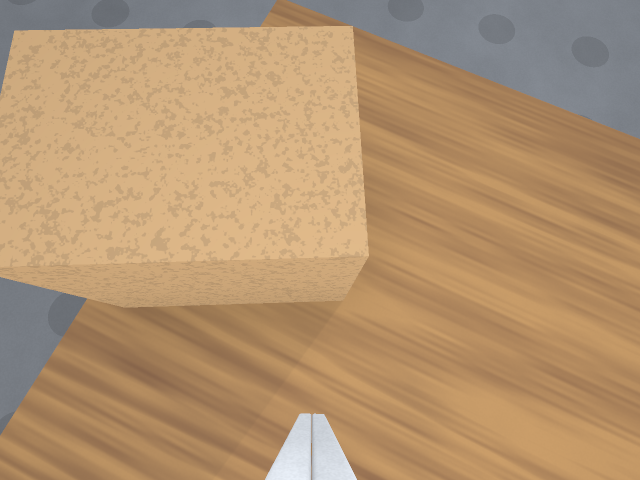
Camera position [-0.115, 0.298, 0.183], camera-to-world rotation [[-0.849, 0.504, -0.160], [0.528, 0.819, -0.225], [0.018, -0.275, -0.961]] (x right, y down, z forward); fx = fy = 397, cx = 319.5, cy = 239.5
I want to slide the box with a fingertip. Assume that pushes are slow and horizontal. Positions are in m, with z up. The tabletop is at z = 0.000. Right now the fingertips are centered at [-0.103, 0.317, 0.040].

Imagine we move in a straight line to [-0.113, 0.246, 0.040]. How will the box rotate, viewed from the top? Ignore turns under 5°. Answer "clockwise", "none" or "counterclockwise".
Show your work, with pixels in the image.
The push goes from [311, 424] to [235, 236].
In the image, it goes mostly up.
The center of mass is at [215, 195]. Projected to the push's height, it's at [217, 199].
The push's line passes through the center of mass.
Pushing up, through the center of mass, slides it with almost no turn.
Answer: none

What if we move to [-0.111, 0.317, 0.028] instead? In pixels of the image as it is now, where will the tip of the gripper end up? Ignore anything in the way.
[331, 408]

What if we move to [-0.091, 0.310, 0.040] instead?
[269, 425]

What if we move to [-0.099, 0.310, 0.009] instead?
[294, 403]

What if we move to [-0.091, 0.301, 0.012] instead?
[265, 394]
